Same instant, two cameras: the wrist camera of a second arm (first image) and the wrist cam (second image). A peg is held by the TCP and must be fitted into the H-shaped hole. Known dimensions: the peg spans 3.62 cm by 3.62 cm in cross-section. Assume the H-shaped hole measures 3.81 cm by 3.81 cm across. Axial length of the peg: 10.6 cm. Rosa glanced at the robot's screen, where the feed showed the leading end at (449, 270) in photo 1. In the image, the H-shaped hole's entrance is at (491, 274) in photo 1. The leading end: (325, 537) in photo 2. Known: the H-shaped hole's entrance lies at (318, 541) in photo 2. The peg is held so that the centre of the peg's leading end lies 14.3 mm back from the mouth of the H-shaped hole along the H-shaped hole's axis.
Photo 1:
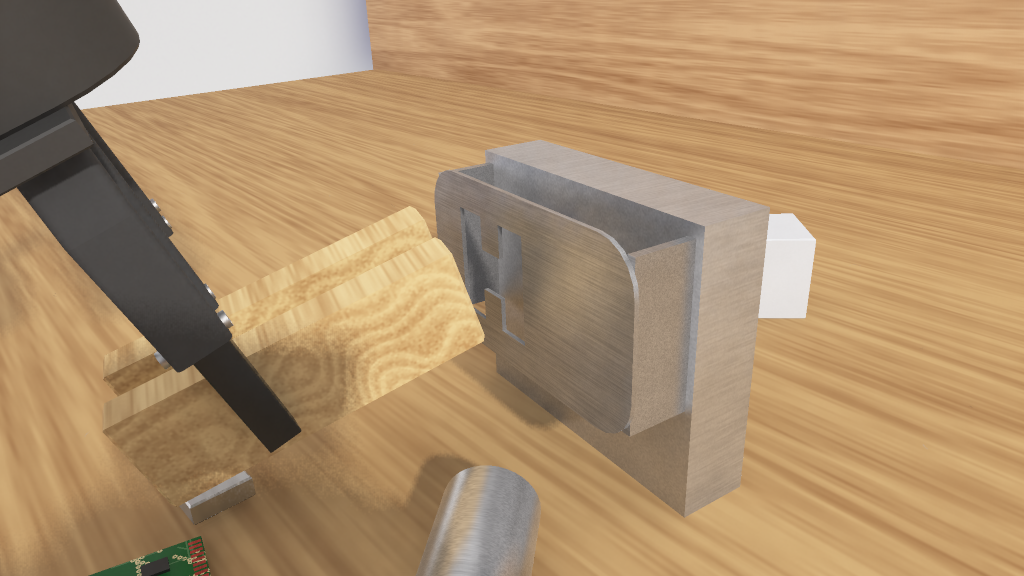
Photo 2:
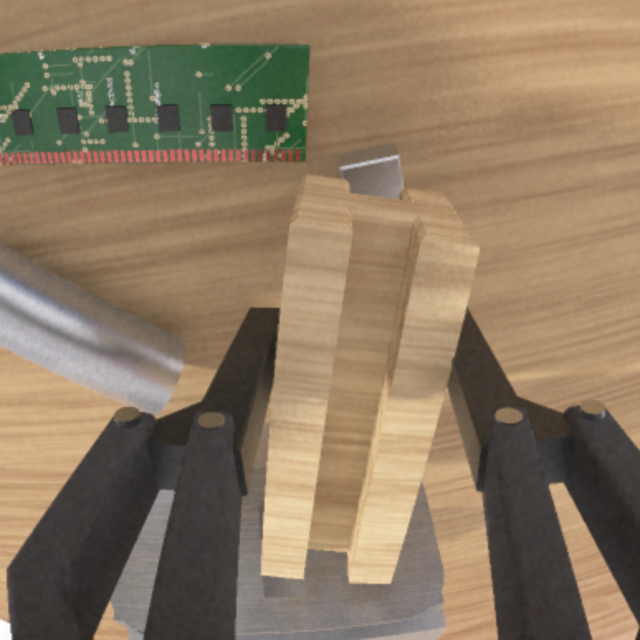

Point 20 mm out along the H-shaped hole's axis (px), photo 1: (438, 289)
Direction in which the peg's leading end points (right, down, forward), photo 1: [0.87, -0.46, 0.19]
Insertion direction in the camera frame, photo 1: [0.83, -0.25, 0.49]
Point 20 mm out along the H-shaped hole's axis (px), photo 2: (314, 519)
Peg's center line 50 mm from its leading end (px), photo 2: (346, 413)
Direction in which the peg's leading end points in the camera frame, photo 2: [-0.16, 0.95, 0.25]
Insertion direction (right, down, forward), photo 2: [-0.03, 0.82, 0.57]
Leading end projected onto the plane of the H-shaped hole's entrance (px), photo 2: (327, 551)
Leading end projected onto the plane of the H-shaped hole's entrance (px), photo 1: (486, 260)
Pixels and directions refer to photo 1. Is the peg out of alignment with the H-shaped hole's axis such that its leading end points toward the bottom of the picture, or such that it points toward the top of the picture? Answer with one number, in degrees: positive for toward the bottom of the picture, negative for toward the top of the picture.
-12
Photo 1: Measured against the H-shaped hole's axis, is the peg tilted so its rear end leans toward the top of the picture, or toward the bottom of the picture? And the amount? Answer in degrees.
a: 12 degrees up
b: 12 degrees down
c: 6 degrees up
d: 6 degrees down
b
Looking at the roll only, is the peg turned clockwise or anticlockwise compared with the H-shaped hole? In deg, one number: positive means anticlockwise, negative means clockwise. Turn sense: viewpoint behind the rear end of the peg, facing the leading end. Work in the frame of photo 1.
-7
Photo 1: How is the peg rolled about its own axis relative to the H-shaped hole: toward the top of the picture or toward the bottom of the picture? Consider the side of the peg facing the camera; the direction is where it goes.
Down
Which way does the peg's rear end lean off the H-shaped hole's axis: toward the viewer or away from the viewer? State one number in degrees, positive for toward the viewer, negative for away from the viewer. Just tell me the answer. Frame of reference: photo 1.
-18
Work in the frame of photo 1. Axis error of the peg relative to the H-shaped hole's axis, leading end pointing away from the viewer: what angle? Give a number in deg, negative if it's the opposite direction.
-18
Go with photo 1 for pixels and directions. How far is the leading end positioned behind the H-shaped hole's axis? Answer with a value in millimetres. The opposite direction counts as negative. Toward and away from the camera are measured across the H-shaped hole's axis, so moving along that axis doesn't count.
1
